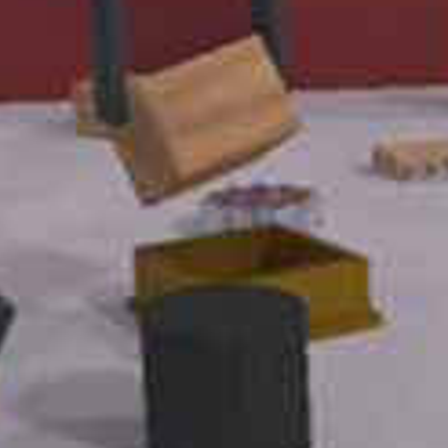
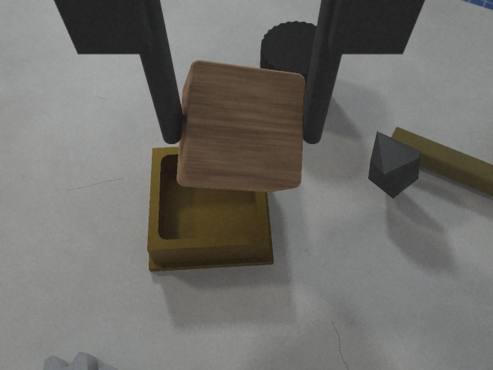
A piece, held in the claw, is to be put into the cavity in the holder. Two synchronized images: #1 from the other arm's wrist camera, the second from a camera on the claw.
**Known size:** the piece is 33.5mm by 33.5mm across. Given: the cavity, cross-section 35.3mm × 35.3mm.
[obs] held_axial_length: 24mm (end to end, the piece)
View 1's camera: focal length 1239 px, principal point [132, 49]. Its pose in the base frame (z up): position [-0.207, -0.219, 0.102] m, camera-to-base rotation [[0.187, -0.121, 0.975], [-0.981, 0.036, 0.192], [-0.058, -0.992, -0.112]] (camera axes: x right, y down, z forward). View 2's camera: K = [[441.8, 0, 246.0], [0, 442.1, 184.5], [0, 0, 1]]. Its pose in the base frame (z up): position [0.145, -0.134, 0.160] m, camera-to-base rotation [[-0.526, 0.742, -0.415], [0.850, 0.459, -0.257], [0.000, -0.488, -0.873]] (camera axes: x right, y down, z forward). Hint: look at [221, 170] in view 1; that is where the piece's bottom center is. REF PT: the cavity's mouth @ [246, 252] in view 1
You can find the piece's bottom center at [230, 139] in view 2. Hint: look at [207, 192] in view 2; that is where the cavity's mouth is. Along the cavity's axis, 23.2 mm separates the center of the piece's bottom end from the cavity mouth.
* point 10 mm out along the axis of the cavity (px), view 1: [244, 212]
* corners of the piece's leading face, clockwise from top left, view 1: [143, 210], [182, 179], [304, 127], [255, 162]
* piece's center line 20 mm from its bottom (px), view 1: [185, 94]
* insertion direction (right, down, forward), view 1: [0.06, 0.99, 0.11]
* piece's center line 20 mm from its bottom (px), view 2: [244, 127]
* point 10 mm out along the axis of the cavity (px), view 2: [205, 179]
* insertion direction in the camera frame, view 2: [0.00, 0.49, 0.87]
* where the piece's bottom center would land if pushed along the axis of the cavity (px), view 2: [232, 174]
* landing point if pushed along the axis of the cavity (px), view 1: [226, 265]
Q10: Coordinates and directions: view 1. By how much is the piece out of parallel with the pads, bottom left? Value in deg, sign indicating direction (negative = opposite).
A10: -14
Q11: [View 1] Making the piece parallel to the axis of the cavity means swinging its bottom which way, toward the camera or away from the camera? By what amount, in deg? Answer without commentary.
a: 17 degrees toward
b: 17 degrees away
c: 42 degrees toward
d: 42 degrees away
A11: b
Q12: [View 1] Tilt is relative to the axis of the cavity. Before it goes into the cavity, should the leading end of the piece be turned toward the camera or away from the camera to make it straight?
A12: away
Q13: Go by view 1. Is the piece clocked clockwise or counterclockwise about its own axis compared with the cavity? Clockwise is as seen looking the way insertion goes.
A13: clockwise
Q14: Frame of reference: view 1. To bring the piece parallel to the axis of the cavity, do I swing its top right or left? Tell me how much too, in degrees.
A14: right, 23 degrees
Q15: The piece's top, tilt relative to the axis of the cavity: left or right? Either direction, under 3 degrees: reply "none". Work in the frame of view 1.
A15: left
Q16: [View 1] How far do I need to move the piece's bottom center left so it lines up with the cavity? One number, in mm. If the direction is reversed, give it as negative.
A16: -5
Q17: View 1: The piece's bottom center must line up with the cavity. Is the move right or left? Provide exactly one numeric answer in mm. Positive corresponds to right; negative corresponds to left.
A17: +5
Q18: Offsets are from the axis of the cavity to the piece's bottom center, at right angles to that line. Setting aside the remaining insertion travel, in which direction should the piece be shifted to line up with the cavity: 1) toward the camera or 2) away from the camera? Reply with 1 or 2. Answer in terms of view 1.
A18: 2
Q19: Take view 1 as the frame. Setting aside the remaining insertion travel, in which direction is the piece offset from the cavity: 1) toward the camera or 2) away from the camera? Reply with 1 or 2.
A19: 1
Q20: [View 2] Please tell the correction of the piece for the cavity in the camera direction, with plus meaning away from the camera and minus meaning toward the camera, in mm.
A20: -7 mm
